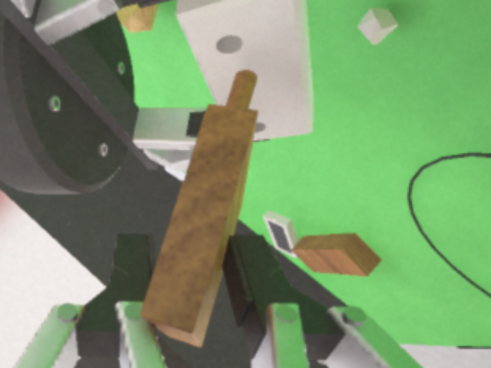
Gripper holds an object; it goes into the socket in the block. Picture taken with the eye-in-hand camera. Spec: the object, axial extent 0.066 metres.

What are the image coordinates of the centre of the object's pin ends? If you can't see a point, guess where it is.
(241,124)

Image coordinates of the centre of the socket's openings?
(244,92)

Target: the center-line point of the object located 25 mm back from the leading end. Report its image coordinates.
(218,198)

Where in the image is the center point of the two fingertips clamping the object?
(187,248)

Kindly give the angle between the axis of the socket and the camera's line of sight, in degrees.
55

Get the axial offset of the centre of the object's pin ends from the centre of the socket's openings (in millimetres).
11

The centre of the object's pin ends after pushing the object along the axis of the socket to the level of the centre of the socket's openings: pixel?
(243,92)

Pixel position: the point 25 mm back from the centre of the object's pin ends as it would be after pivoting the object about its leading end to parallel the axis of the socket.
(236,201)

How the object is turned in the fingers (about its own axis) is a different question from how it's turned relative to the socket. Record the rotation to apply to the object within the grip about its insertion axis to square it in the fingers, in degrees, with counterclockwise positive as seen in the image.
-14°

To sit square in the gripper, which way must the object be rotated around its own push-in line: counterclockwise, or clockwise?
It must be rotated clockwise, by 14 degrees.

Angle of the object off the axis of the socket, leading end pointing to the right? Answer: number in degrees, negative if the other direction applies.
12

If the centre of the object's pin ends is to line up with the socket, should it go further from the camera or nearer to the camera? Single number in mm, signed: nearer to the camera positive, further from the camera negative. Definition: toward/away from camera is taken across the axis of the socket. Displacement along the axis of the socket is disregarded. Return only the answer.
0

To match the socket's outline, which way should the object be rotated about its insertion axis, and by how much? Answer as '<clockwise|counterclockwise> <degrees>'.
counterclockwise 14

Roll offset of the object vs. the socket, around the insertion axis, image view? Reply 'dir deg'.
cw 14
